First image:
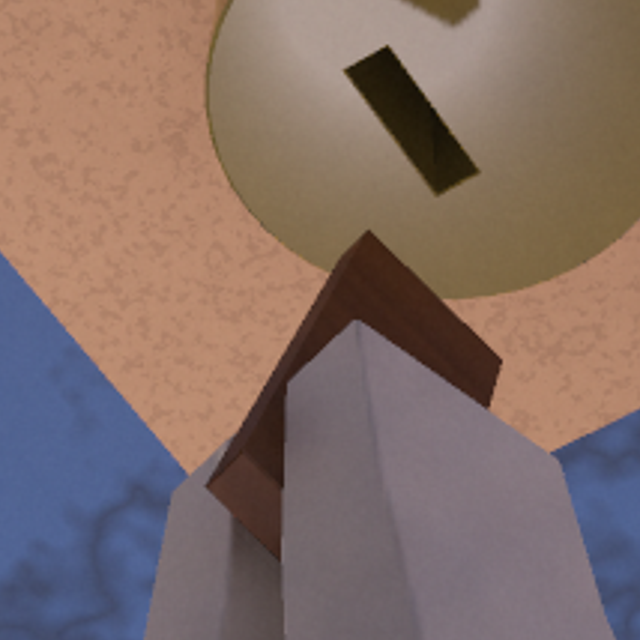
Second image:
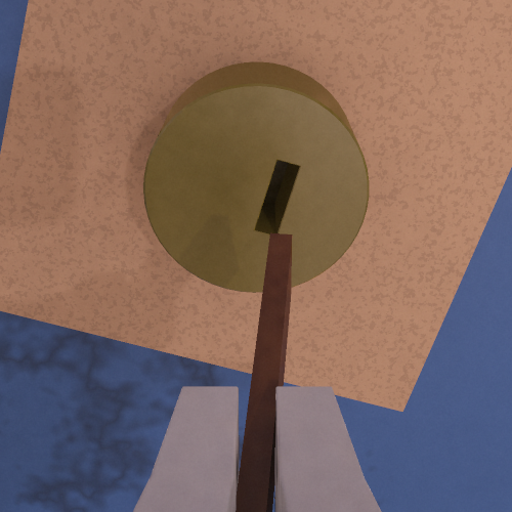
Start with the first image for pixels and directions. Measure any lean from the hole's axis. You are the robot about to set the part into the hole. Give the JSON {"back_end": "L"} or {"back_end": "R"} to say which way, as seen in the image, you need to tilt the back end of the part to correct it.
{"back_end": "R"}
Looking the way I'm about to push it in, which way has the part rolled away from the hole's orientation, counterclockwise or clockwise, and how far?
Counterclockwise, 16°.
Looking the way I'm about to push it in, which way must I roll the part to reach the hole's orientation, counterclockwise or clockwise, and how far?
Clockwise, 16°.
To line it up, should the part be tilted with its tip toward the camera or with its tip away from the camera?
Tilt it 18° with its tip toward the camera.
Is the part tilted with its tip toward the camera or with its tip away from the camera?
It's tilted 18° with its tip away from the camera.
